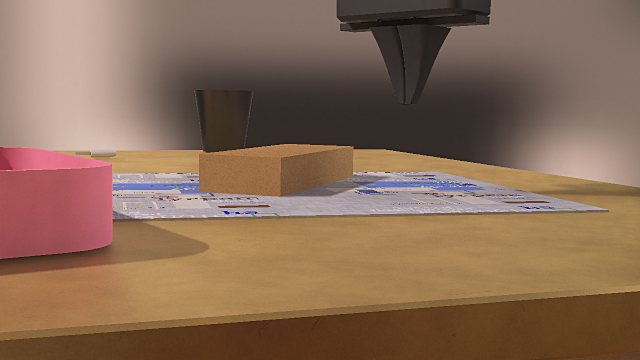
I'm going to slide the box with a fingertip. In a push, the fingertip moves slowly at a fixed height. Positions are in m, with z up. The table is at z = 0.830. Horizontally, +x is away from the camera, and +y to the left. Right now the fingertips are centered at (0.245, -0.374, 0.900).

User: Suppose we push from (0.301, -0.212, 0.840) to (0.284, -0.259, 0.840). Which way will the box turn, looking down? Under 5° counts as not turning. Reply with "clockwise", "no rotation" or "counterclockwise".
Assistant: counterclockwise
